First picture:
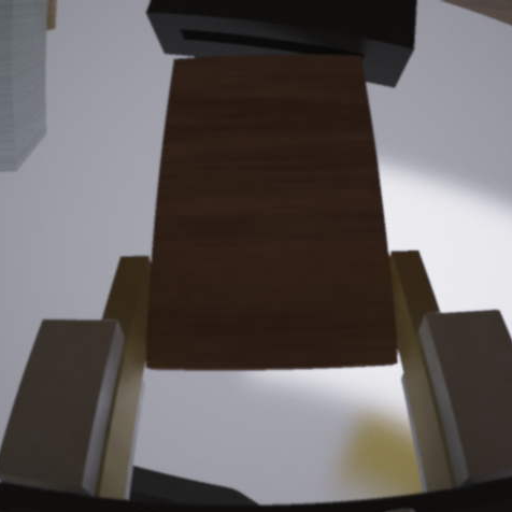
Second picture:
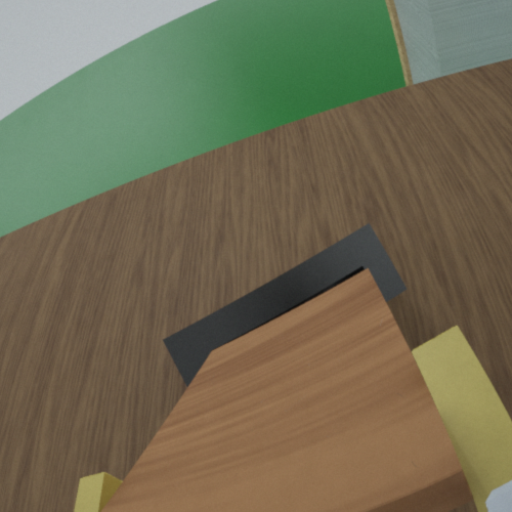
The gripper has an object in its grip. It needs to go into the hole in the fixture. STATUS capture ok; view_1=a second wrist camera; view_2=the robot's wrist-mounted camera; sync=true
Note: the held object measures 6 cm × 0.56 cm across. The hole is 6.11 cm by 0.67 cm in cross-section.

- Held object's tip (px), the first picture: (267, 60)
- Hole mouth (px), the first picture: (270, 43)
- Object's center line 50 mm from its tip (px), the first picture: (269, 197)
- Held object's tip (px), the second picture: (291, 319)
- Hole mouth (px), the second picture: (291, 318)
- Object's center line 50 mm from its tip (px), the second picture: (273, 395)
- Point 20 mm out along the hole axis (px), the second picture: (290, 320)
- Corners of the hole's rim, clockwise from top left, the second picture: (210, 350), (362, 265), (372, 282), (219, 367)
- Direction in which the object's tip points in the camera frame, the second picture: [0.26, -0.14, 0.96]
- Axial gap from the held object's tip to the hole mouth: 6.6 mm
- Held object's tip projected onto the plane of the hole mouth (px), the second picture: (291, 318)
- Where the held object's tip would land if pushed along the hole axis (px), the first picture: (271, 43)

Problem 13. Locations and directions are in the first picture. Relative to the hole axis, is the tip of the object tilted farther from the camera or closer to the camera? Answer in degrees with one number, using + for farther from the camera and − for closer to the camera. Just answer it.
15

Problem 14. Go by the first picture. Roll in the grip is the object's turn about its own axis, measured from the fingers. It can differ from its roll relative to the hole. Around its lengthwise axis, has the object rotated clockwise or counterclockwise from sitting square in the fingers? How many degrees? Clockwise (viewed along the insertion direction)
0°

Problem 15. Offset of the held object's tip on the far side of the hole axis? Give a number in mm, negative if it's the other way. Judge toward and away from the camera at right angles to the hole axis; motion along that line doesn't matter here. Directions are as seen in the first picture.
-0.2

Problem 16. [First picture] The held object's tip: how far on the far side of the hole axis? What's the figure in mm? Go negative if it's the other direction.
-0.2

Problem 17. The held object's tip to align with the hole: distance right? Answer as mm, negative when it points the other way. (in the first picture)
-0.2

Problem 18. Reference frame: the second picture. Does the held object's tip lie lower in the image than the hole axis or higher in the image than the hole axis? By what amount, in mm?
Lower, 0.2 mm

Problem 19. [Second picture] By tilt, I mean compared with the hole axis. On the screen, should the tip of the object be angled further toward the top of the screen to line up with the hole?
No

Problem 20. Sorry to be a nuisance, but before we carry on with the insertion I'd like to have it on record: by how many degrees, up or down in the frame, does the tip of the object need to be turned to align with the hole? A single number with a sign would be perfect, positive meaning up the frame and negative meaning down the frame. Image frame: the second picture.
-17°
